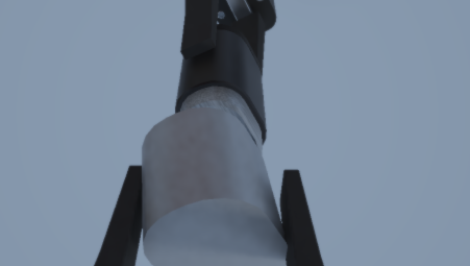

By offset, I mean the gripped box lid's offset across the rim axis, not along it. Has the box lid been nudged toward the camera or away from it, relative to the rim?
Toward it
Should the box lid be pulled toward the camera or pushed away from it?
pushed
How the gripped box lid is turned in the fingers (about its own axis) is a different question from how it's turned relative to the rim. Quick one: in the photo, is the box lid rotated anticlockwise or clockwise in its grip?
It's rotated anticlockwise in its grip.
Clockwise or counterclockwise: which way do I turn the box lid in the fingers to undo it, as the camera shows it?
clockwise
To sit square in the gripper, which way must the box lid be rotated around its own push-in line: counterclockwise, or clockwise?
It must be rotated clockwise, by 27.1 degrees.
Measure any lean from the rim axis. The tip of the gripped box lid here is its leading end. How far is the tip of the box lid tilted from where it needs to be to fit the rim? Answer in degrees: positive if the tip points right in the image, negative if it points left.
-8.6°
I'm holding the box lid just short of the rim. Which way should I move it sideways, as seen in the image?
Right.
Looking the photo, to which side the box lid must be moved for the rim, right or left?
Right
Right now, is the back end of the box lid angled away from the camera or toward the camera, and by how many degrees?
Away from the camera, 2.3 degrees
